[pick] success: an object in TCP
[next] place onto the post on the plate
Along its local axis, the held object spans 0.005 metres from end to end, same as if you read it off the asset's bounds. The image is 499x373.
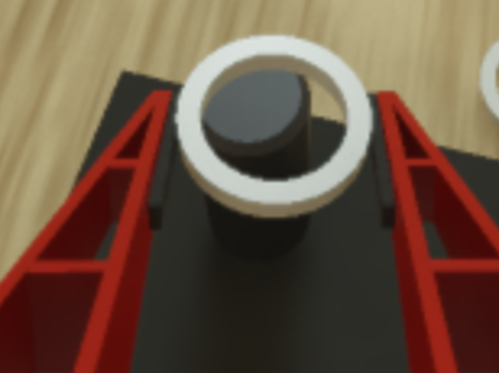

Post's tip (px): (248, 94)
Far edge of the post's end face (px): (245, 50)
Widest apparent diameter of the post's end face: 104 px
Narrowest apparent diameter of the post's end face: 91 px
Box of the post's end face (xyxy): [197, 50, 300, 141]
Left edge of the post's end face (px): (197, 98)
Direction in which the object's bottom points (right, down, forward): [-0.04, 0.67, 0.74]
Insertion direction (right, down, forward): [0.02, 0.61, 0.79]
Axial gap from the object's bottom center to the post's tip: 18.0 mm
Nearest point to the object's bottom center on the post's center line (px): (244, 46)
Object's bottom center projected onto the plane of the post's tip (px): (275, 175)
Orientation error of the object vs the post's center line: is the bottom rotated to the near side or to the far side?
Near side
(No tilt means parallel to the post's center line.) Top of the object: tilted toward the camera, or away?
Away
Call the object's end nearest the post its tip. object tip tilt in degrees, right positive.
-4
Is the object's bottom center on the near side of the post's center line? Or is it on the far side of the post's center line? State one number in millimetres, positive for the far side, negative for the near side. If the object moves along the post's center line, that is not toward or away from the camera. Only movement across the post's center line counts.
-17.3
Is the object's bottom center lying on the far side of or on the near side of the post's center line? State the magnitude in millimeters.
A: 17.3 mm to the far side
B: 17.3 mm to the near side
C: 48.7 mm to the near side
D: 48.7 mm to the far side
B
